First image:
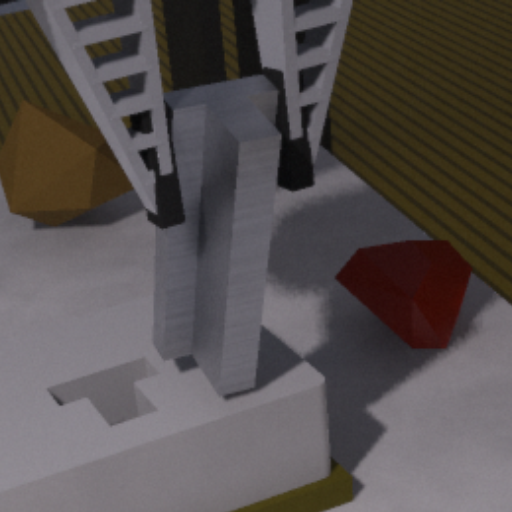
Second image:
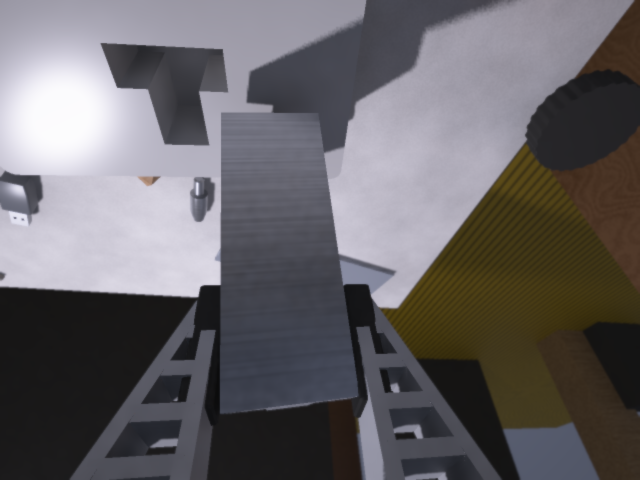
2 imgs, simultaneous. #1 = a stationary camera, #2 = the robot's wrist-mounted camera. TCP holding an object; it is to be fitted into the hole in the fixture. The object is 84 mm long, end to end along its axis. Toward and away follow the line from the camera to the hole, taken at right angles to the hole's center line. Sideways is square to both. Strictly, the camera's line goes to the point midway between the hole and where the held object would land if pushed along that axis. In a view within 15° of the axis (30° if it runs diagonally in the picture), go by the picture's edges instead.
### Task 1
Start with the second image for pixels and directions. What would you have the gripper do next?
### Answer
Swing the object's back end 7 deg left and 13 deg towards the camera, pivoting on its leading end. Move the object 33 mm left and 3 mm towards the camera. Then guide it straight in.
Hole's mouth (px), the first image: (114, 394)
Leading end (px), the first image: (216, 361)
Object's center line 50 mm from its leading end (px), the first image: (227, 223)
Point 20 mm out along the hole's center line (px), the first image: (104, 338)
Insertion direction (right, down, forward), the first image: [0.16, 0.82, 0.55]
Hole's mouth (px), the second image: (176, 101)
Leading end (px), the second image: (271, 144)
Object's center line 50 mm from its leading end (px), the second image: (280, 278)
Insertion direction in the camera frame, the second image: [-0.07, -0.77, 0.63]
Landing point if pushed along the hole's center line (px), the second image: (271, 133)
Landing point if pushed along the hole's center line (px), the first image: (218, 380)
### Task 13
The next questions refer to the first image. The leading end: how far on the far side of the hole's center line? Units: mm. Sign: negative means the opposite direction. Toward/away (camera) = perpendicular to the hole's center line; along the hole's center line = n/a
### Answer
-1
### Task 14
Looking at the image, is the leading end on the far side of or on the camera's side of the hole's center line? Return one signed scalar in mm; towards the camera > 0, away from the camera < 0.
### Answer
+1
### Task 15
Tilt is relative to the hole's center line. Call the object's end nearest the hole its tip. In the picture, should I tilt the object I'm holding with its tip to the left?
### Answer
No
